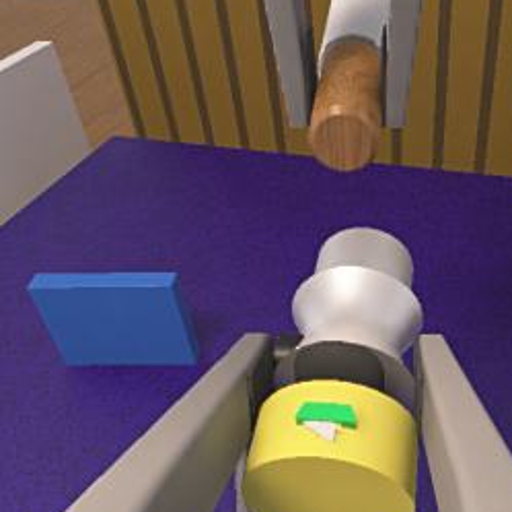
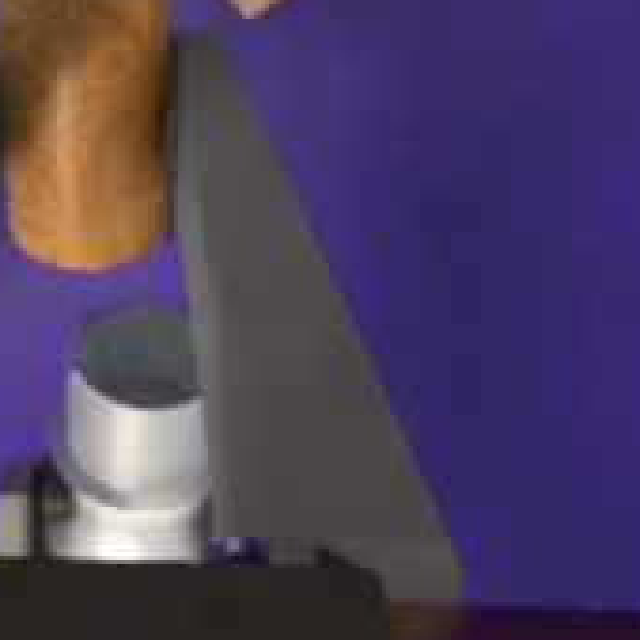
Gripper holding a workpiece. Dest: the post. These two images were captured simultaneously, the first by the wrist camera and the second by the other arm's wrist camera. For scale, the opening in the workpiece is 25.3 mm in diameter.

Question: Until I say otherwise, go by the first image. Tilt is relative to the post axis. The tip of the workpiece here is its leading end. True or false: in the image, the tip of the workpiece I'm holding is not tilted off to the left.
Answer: True

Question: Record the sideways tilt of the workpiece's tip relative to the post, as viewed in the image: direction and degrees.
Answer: Right, 3°

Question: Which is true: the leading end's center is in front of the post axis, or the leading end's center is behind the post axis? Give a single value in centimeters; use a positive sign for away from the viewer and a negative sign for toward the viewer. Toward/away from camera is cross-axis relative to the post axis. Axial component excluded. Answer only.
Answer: 1.56

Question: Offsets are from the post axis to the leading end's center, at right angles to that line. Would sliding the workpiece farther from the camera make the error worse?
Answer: Yes

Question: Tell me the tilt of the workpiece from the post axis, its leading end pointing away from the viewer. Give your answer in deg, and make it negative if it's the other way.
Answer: -1

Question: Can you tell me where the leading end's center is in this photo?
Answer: (365, 266)

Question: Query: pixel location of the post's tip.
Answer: (343, 143)

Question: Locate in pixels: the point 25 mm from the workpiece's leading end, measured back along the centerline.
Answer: (356, 324)

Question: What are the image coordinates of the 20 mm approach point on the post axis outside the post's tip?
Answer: (338, 177)

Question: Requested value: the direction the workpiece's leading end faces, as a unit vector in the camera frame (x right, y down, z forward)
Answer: [0.11, -0.76, 0.64]

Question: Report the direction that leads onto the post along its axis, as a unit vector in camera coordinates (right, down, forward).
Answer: [0.06, -0.76, 0.64]

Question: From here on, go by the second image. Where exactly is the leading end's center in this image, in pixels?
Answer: (147, 351)

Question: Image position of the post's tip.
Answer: (87, 228)

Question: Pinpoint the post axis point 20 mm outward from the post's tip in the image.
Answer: (90, 323)

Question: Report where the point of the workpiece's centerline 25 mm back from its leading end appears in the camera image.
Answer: (140, 442)

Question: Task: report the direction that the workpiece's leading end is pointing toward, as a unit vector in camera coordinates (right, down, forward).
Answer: [0.04, -0.84, -0.54]

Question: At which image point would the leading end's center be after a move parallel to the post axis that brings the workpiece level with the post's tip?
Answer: (148, 166)

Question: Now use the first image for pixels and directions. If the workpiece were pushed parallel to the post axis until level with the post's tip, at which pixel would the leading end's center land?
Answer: (371, 187)
